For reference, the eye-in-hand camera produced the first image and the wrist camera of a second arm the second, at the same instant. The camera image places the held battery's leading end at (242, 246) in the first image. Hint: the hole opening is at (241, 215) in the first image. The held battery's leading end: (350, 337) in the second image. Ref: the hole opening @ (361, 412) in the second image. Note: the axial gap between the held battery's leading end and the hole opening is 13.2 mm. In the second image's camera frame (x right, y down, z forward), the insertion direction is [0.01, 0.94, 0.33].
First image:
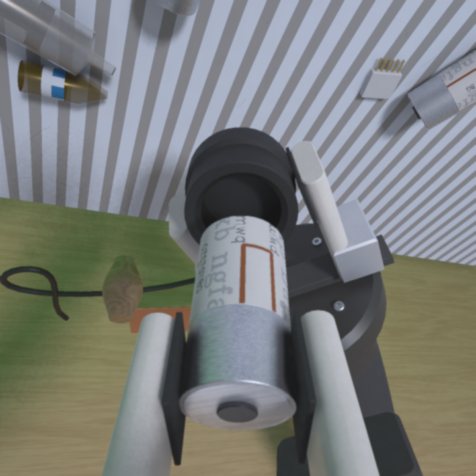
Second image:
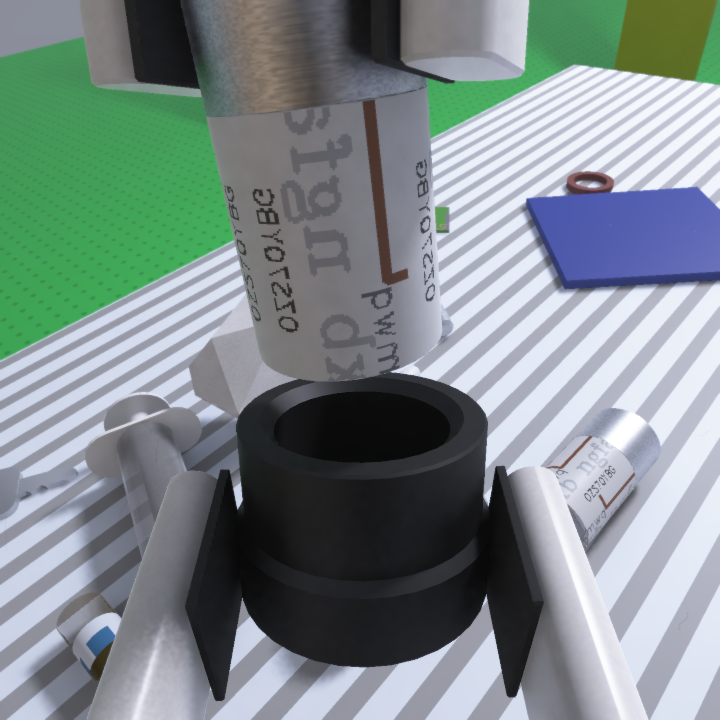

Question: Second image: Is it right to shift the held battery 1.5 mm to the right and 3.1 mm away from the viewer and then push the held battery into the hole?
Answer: Not yet. Tilt the held battery's tail end 6.3 degrees to the right and 8.5 degrees away from the viewer, pivoting on its tip. Then make that move, and guide it straight in.
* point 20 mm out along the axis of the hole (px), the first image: (242, 250)
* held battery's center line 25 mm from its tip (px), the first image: (240, 313)
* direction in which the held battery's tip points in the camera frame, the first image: [0.03, -0.69, 0.72]
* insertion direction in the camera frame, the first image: [-0.01, -0.56, 0.83]
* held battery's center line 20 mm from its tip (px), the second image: (330, 195)
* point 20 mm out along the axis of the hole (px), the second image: (360, 285)
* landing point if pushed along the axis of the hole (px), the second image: (352, 421)
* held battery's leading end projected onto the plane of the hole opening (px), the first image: (241, 224)
